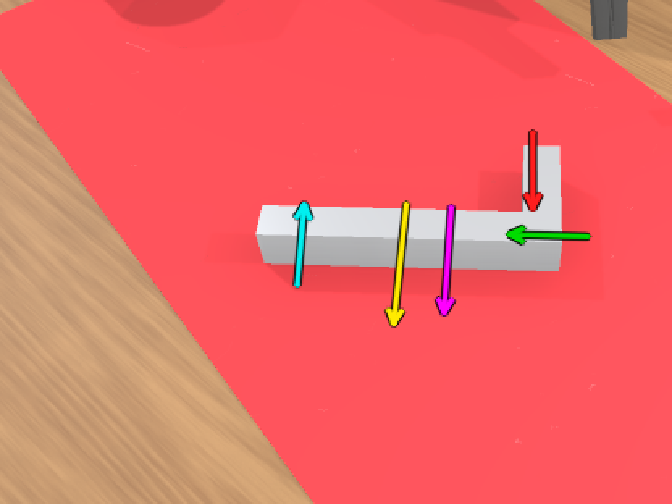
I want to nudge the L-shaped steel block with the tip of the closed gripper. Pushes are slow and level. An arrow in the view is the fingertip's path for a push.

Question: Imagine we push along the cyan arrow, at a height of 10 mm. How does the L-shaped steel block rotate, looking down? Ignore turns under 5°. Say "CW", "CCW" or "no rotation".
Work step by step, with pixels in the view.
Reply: The push goes from (297, 284) to (304, 204).
In the view, it goes mostly up.
The center of mass is at (442, 227).
The push's line passes left of the center of mass.
Pushing up, left of the center of mass, turns it clockwise.
Answer: CW
